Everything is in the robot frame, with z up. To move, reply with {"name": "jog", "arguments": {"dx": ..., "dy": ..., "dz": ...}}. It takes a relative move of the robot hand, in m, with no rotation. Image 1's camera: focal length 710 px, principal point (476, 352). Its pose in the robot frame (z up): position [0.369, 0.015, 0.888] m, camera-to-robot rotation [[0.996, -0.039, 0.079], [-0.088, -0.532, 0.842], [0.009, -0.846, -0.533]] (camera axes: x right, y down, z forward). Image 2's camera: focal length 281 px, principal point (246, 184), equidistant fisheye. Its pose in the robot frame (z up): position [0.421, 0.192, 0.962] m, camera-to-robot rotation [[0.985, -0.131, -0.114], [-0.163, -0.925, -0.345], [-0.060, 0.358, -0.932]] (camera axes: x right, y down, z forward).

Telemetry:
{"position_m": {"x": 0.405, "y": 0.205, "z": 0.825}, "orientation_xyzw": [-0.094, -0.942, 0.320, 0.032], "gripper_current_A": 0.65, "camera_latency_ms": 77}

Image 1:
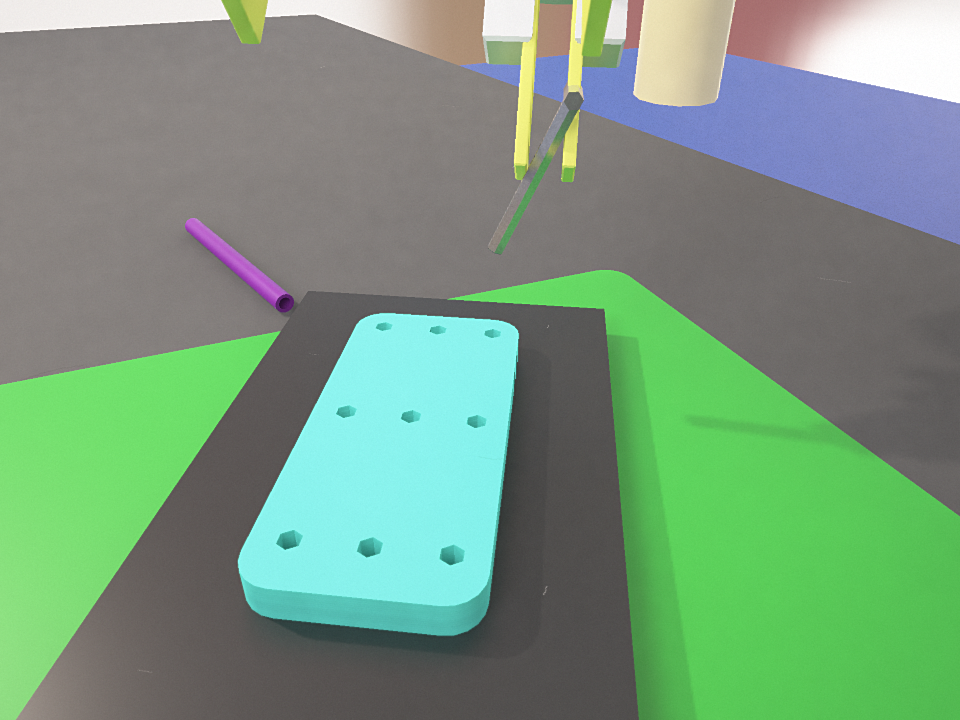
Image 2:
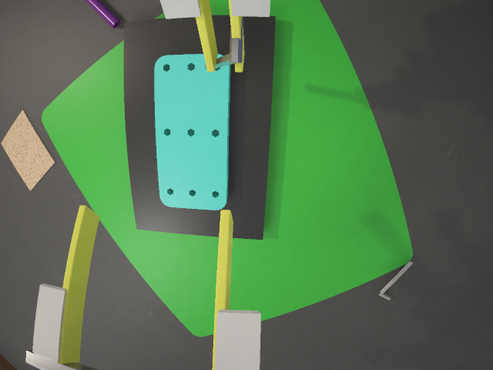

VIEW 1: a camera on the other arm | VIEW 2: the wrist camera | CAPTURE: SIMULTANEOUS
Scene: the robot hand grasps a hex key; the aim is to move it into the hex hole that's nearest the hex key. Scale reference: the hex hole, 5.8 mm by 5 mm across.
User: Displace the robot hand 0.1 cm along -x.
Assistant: {"name": "jog", "arguments": {"dx": -0.001, "dy": 0.000, "dz": 0.000}}
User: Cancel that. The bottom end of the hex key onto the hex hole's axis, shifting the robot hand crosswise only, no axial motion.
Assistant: {"name": "jog", "arguments": {"dx": 0.000, "dy": 0.001, "dz": 0.000}}
